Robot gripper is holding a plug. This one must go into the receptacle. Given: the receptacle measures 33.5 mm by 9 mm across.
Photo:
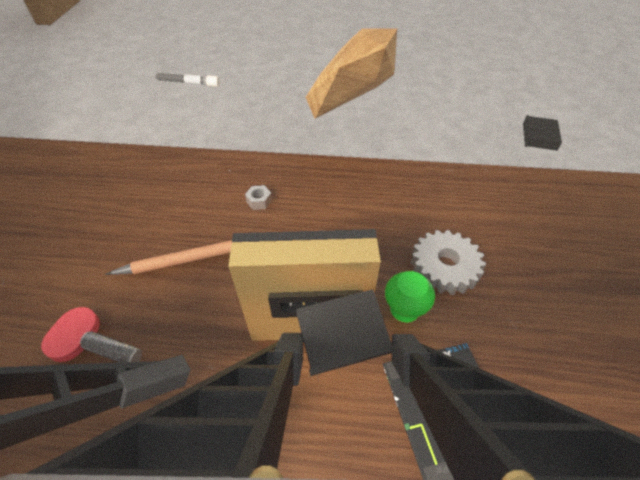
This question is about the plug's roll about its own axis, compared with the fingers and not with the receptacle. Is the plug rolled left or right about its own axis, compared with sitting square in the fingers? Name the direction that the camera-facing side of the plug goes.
right
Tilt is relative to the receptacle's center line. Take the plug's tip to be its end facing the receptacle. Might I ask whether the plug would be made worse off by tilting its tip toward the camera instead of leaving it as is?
Yes
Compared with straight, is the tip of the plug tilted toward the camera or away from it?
The tip is tilted 15° toward the camera.
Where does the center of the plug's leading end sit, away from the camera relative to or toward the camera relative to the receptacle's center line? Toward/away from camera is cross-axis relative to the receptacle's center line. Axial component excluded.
toward
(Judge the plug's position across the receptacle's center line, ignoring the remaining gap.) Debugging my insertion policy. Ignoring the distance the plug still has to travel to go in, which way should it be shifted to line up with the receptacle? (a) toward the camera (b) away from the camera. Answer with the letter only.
b
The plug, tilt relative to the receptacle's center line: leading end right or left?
left
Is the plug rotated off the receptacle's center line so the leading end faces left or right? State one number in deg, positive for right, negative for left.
-13
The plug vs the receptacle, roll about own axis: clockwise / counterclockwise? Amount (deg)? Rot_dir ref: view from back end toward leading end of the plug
0°
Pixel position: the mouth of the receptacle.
(316, 306)
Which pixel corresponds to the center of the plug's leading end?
(334, 301)
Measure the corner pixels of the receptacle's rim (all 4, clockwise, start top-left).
(279, 303), (352, 300), (351, 310), (281, 312)
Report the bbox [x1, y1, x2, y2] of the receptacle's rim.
[279, 300, 352, 312]
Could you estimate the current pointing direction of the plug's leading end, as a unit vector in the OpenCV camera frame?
[-0.27, -0.88, 0.40]
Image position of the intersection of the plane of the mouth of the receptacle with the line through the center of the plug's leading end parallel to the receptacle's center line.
(333, 284)
